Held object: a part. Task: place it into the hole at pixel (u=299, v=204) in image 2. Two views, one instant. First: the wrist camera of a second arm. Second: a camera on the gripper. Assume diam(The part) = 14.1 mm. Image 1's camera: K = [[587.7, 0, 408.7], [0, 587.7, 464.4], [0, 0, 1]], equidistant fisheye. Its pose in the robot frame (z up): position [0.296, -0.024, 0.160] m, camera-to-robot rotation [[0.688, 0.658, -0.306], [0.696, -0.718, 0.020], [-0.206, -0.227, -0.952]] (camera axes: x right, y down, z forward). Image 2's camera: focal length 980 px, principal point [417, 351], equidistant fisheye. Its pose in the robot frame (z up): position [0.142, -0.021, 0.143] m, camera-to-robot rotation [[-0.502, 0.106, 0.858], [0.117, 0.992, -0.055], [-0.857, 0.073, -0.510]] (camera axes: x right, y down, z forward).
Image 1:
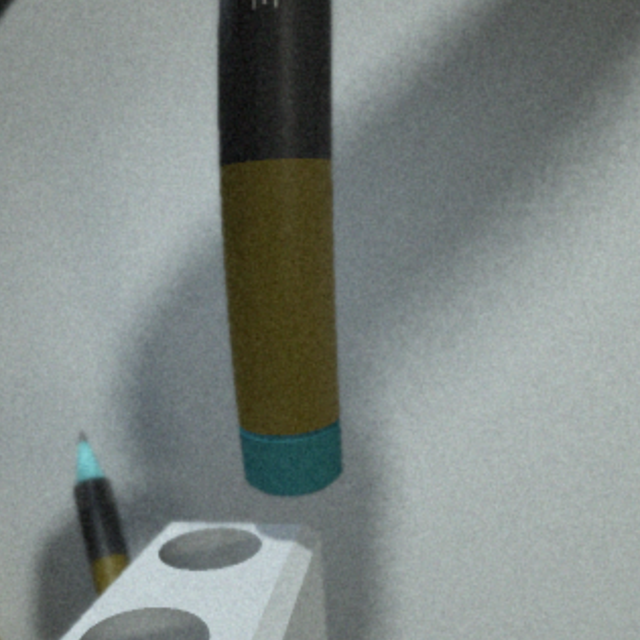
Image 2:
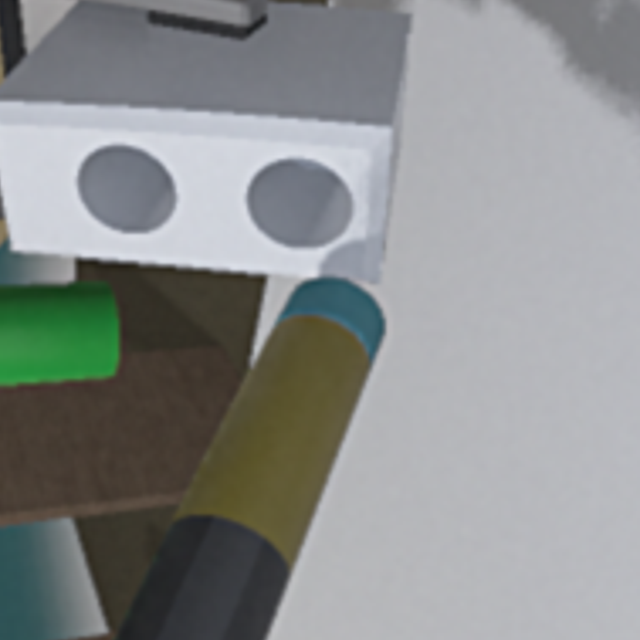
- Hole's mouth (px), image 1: [209, 547]
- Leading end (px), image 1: [294, 476]
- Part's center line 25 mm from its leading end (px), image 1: [281, 301]
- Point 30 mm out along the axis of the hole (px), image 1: [191, 329]
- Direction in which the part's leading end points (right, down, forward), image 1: [0.00, 0.90, 0.43]
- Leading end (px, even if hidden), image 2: [337, 314]
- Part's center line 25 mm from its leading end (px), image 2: [279, 442]
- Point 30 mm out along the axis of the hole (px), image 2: [258, 350]
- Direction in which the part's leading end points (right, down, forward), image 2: [0.22, -0.63, 0.75]
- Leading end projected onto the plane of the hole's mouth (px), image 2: [345, 277]
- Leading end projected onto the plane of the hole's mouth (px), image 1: [297, 531]
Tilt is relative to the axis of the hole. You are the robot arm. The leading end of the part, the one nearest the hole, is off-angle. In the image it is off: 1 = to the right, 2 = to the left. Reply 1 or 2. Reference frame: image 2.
1
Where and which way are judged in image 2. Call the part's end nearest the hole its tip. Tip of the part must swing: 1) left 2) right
1
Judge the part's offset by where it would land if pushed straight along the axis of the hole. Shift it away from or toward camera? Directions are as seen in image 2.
Toward
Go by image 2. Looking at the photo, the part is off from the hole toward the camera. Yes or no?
No
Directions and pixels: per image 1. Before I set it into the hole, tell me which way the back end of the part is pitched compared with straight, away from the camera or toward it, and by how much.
Toward the camera by 8.8°
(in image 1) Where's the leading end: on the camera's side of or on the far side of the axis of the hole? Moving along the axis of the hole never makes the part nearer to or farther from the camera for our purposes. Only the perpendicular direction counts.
Far side
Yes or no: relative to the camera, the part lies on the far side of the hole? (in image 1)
Yes
